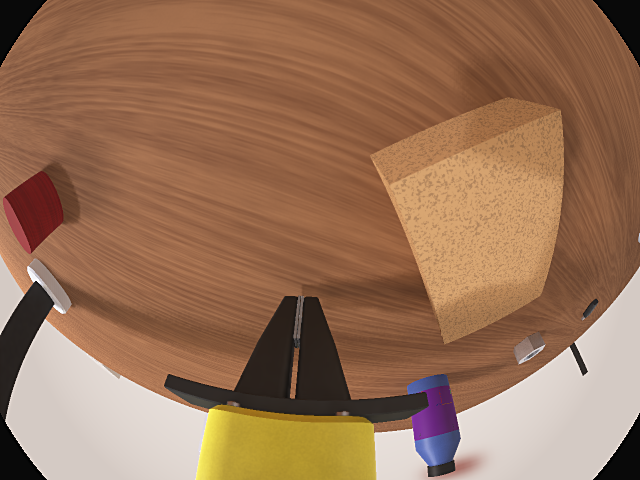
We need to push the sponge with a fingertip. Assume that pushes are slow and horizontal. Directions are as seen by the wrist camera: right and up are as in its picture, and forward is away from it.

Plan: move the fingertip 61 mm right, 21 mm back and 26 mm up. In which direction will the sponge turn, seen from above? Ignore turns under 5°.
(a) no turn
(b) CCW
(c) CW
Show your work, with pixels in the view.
The push goes from (301, 301) to (444, 247).
In the view, it goes mostly right.
The center of mass is at (486, 241). Projected to the push's height, it's at (479, 232).
The push's line passes through the center of mass.
Pushing right, through the center of mass, slides it with almost no turn.
Answer: a
